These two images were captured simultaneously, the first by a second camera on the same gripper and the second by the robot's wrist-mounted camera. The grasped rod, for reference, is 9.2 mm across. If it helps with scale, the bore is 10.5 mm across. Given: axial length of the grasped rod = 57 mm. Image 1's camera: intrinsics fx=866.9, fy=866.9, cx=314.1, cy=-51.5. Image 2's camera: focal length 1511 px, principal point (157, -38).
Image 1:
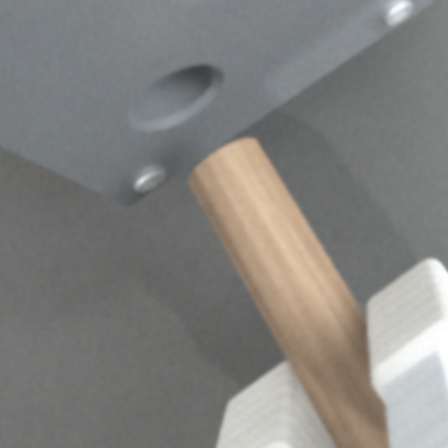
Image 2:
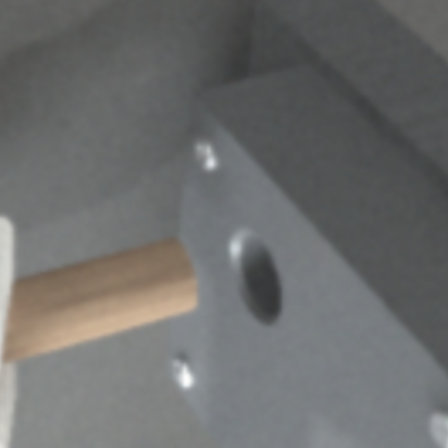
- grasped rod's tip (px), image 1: (223, 162)
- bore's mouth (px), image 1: (176, 98)
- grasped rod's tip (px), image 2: (181, 273)
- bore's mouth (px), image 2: (255, 277)
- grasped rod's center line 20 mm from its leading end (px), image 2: (30, 315)
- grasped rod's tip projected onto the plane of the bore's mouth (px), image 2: (235, 255)
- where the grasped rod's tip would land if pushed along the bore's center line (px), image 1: (194, 108)
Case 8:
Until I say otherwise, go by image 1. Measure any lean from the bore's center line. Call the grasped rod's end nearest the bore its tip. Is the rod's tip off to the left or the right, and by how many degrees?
The left, 2°
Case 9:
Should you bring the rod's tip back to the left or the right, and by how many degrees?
The right, 2°
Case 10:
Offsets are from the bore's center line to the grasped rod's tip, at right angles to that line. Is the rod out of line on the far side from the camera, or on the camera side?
On the far side from the camera, 4.6 mm.
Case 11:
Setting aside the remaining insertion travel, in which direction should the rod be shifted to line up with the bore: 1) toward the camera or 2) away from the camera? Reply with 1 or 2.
1
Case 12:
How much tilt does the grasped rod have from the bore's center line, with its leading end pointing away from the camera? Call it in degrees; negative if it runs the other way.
-4
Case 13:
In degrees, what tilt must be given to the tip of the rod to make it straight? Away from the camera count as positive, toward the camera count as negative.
+4°
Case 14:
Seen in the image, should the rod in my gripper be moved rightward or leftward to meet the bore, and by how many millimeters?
Leftward, 1.2 mm
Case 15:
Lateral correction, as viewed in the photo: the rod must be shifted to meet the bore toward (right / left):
Left
